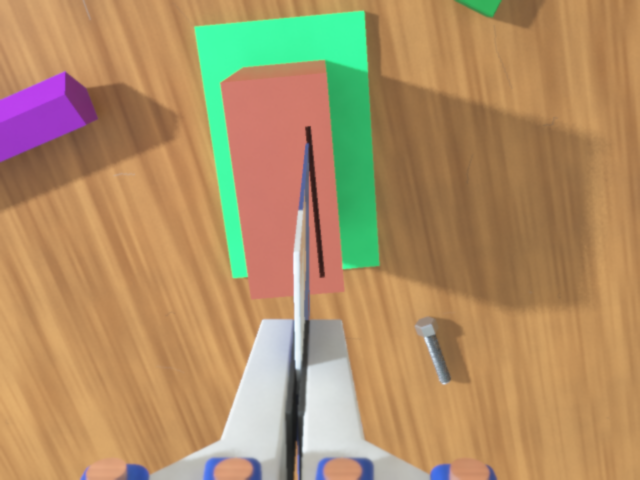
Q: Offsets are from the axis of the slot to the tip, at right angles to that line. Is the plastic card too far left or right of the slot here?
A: left
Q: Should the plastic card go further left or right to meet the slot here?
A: right
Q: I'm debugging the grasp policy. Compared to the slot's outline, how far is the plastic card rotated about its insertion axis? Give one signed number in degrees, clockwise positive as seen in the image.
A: 5°
